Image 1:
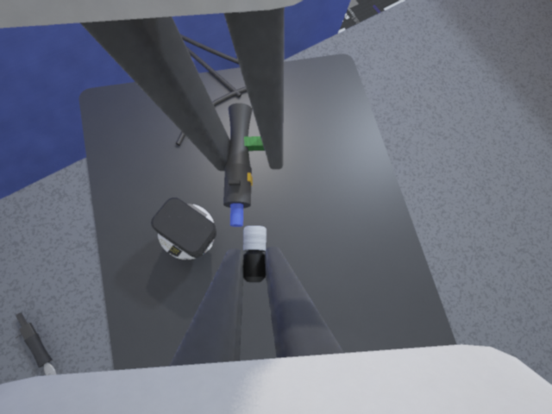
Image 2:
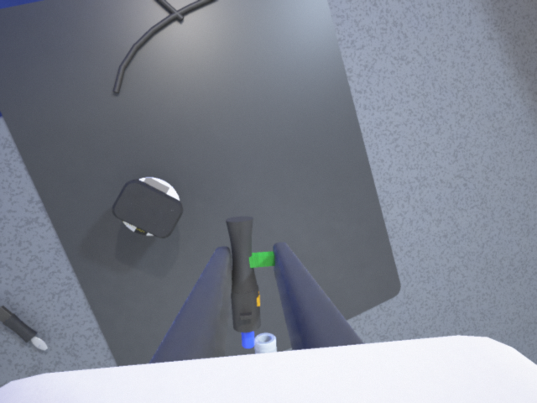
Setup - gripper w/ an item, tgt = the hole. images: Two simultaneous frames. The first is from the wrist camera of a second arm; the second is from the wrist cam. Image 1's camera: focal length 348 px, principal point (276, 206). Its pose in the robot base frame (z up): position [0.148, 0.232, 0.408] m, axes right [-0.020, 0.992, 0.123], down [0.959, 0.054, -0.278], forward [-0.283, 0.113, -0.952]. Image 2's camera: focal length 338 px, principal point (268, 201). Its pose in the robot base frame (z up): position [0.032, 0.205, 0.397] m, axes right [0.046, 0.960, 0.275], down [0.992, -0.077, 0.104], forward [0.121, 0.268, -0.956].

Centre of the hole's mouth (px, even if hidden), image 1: (255, 227)
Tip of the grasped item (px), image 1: (236, 225)
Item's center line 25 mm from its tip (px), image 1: (238, 172)
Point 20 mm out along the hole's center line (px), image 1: (255, 185)
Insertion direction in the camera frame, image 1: [0.00, 0.97, -0.26]
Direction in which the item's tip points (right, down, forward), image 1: [0.00, 0.97, -0.26]
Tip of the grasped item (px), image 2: (248, 345)
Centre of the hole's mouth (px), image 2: (264, 338)
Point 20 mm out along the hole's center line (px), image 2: (262, 297)
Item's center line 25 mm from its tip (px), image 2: (244, 291)
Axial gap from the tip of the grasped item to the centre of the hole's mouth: 0.2 mm
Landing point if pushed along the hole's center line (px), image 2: (248, 345)
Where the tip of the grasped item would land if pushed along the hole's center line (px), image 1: (236, 226)
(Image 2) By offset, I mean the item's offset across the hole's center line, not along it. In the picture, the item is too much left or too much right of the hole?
Too much left
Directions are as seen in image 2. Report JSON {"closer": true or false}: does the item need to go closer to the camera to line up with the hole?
{"closer": false}
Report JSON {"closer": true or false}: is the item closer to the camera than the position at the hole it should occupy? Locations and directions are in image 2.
{"closer": true}
